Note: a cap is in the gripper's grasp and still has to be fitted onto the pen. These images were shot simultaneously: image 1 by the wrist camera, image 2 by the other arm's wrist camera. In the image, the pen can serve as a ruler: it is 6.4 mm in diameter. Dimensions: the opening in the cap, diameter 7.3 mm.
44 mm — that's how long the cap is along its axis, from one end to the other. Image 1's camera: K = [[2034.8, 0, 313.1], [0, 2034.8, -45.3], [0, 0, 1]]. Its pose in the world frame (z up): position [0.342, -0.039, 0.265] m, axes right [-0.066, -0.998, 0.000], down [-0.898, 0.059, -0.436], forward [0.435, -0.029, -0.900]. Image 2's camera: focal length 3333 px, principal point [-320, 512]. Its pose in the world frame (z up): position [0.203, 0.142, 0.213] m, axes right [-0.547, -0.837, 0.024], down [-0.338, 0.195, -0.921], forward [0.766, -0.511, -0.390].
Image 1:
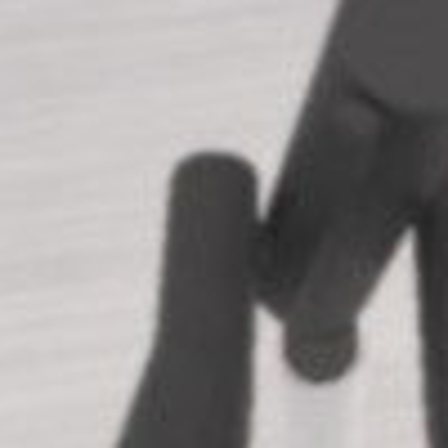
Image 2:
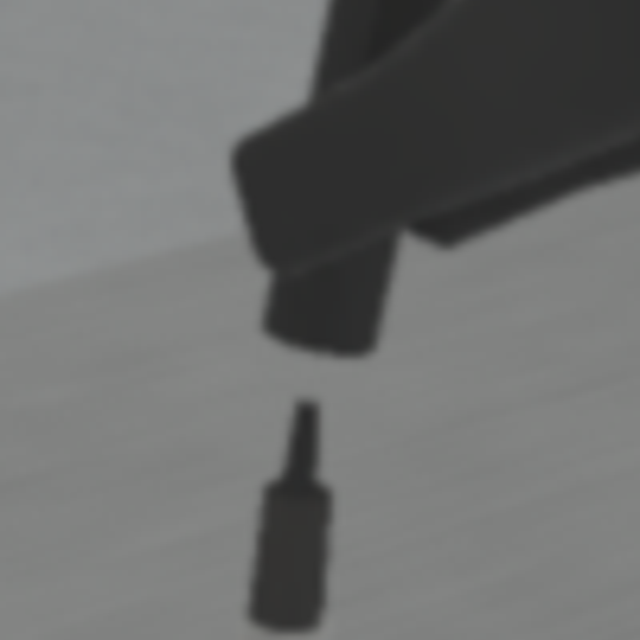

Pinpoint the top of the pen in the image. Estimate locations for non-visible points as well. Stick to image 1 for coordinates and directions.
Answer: [320, 278]
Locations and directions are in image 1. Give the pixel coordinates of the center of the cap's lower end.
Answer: [311, 270]
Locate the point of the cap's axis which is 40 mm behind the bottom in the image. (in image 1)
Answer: [408, 58]
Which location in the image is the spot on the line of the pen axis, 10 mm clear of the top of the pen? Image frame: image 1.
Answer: [321, 237]
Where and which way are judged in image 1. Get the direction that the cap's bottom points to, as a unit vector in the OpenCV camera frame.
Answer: [-0.13, 0.43, 0.89]
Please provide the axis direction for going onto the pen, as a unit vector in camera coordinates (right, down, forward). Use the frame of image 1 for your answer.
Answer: [0.00, 0.44, 0.90]
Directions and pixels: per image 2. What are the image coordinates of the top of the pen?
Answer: [307, 402]
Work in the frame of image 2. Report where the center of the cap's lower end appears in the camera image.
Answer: [317, 340]
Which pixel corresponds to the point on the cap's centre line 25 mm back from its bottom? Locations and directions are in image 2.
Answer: [382, 37]
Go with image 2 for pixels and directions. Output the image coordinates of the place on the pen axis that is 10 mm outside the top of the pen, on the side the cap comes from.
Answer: [319, 287]
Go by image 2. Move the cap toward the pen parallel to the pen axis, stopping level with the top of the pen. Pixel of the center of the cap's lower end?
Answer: [310, 408]
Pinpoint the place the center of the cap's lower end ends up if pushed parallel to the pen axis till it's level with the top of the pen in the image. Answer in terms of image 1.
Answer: [311, 294]
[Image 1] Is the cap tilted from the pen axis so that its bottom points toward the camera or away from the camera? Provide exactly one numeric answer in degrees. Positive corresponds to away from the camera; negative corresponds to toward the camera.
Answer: 0
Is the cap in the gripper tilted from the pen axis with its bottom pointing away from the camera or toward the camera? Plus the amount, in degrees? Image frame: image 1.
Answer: 0 degrees
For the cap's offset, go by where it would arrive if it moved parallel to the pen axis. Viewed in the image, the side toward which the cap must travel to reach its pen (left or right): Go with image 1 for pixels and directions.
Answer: Right
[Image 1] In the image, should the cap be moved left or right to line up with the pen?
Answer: Right
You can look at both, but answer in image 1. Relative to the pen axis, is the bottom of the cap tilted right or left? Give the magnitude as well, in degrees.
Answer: left, 8 degrees
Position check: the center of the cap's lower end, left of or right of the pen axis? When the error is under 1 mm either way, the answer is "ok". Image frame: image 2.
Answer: ok
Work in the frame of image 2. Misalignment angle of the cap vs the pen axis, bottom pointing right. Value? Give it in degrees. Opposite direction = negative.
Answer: -6
